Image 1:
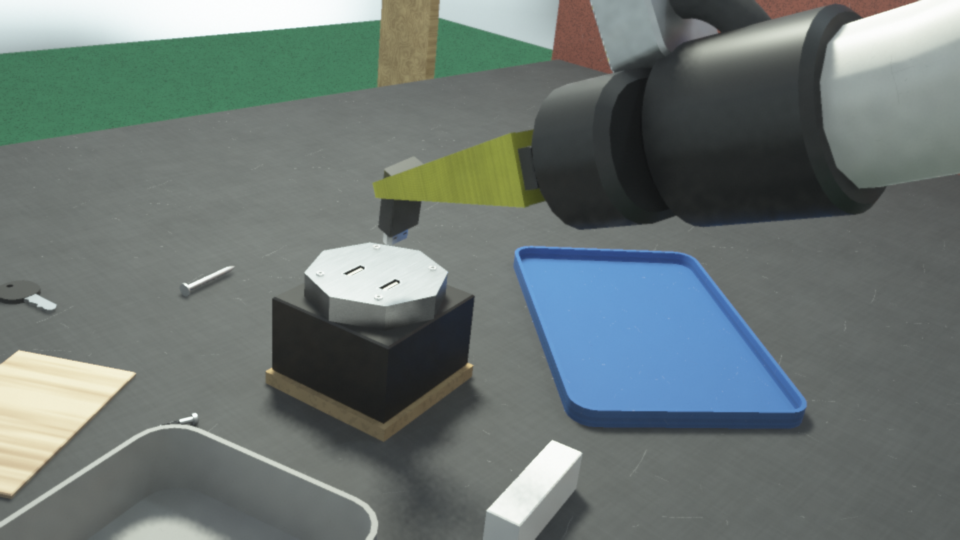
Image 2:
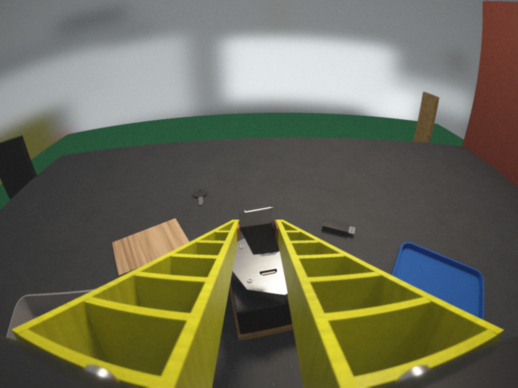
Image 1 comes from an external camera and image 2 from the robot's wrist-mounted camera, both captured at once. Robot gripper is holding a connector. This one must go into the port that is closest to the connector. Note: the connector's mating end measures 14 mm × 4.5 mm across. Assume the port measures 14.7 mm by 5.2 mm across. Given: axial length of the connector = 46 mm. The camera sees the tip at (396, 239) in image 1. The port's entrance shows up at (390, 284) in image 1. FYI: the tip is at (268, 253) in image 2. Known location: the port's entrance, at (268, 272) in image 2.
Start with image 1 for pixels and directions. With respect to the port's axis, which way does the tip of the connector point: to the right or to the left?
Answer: Left

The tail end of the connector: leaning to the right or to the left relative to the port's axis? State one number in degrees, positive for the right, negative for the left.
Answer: 3

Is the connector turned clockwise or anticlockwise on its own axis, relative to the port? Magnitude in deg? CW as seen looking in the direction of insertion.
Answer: Clockwise, 12°

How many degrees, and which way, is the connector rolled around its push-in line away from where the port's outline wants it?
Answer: 12° clockwise.

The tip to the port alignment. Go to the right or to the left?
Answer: Left

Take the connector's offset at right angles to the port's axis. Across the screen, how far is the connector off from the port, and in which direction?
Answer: 1.6 mm to the right

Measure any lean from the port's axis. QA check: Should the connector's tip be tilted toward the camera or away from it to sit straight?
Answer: The tip should be tilted 19° toward the camera.

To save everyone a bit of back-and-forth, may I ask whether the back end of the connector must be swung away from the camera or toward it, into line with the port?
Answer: Away

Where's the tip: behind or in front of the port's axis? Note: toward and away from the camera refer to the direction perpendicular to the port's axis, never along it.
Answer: In front

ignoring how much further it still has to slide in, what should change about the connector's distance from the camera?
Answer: make it farther
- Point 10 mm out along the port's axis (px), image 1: (391, 267)
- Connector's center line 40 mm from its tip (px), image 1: (404, 177)
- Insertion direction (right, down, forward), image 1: [-0.10, 0.90, 0.43]
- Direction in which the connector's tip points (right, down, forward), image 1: [-0.15, 0.70, 0.70]
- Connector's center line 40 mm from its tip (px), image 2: (256, 223)
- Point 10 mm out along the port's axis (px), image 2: (268, 264)
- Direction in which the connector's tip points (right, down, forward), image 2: [0.20, 0.64, 0.74]
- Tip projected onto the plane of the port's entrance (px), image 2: (267, 275)
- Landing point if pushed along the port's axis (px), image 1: (393, 287)
